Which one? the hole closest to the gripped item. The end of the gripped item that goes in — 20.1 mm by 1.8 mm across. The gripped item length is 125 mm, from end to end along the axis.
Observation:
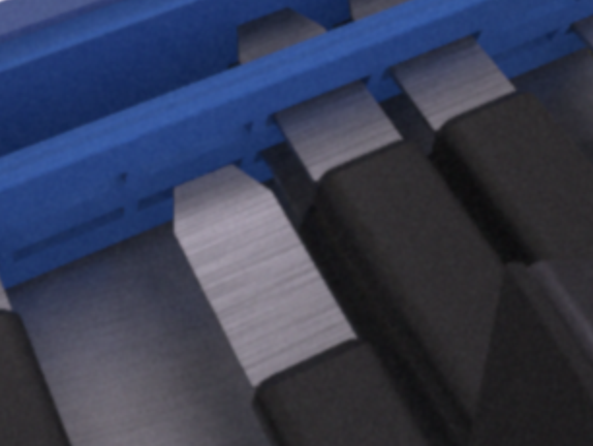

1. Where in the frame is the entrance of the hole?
(197, 149)
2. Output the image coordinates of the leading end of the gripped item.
(202, 177)
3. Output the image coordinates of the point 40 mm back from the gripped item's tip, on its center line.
(313, 380)
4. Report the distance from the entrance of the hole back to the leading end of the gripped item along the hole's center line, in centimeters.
0.6 cm
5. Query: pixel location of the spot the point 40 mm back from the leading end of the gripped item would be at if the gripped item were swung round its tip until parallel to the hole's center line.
(314, 379)
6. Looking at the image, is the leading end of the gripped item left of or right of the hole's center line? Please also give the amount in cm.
Left, 0.2 cm
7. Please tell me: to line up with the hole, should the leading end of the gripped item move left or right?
Right
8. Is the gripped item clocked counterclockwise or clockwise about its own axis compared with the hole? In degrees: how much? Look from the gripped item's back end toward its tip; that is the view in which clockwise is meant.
0 degrees
